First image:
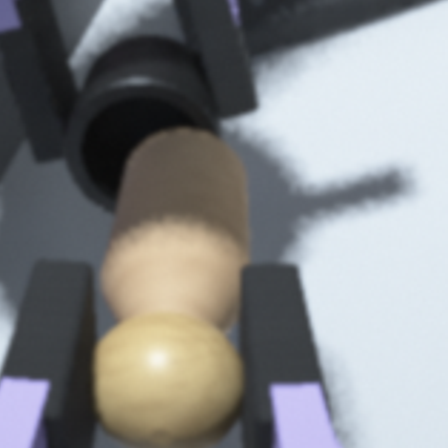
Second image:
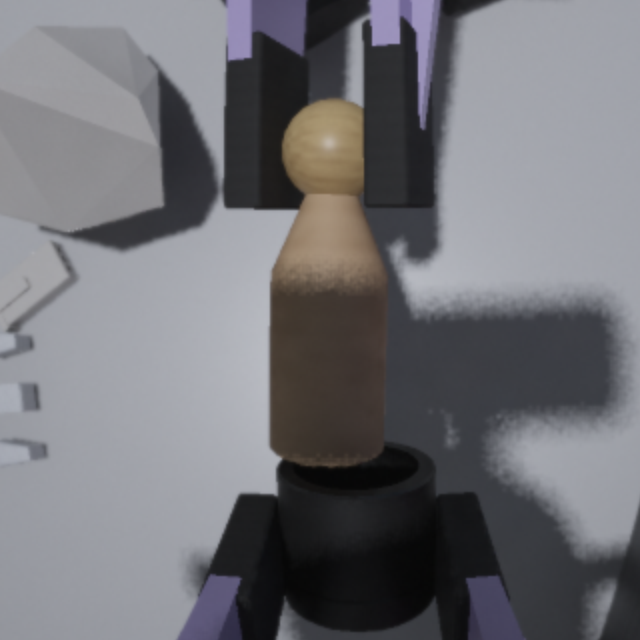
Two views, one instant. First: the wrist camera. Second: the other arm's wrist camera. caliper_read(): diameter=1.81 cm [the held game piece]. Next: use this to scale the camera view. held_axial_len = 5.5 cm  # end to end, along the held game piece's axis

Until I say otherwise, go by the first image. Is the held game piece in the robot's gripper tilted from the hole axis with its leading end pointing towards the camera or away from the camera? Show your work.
If it were straight, the held game piece would be seen about 26° from end-on
It's seen about 28° from end-on
Its rear end leans 28 - 26 = 2° away from the camera, so its leading end points towards the camera
Final answer: towards
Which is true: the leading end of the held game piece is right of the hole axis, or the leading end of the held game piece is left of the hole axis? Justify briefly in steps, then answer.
Leading end at [186, 182], hole at [143, 154]
Gap along the axis ≈ 0.5 mm
Pushed straight in, it lands at [186, 180]
Its miss has a component of 44.8 px right
Scale that way ≈ 6.76 px/mm
Offset = 44.8 / 6.76 = 6.6 mm
Final answer: right
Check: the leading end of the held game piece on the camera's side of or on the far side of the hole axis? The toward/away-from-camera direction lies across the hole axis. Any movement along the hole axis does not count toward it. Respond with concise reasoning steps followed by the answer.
The first image: leading end at [186, 182], hole at [143, 154]
The second image: leading end at [326, 448], hole at [355, 464]
Let g be the gap along the axis, d the offset away from the first image's camera, and s the offset to the right in the first image
s ≈ 6.6 mm
In the first image it looks 3.3 mm out along the axis: 0.42 g + 0.91 d - 0.05 s = 3.3
In the second image it looks 2.8 mm out along the axis: 0.93 g + 0.35 d + 0.15 s = 2.8
Solving: g = 0.5 mm, d = 3.7 mm
Final answer: far side
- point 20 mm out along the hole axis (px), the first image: [134, 217]
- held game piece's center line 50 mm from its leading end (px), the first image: [164, 402]
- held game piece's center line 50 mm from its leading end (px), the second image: [334, 133]
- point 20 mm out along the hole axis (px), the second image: [353, 337]
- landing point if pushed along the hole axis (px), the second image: [326, 451]
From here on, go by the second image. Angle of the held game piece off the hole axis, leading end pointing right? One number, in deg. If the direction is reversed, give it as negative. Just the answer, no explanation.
-2
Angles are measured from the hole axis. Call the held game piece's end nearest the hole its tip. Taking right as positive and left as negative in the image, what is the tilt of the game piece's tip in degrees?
-2°
